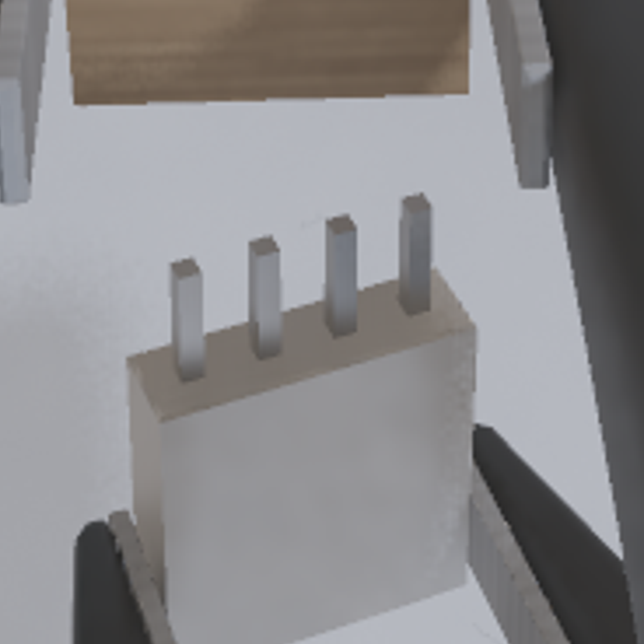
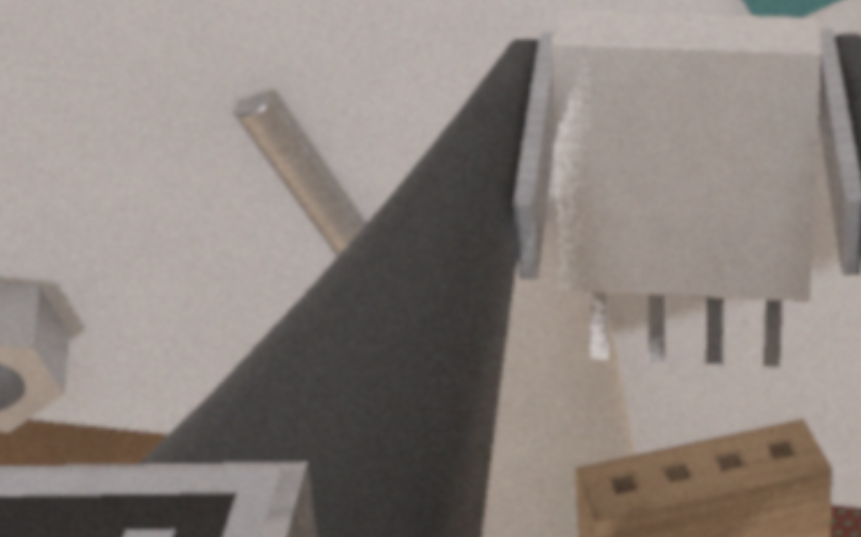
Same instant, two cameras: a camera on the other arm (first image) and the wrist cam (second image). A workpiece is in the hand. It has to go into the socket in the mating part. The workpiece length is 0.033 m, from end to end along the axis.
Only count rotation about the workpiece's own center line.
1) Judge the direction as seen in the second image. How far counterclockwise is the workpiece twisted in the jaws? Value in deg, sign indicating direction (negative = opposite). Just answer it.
-4
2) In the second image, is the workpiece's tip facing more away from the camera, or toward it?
away
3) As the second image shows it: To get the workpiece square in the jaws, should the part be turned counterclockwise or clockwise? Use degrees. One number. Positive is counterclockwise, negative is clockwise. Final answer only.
4
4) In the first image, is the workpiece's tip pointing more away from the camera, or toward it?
toward
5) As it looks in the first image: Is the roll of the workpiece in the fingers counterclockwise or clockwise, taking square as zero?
counterclockwise
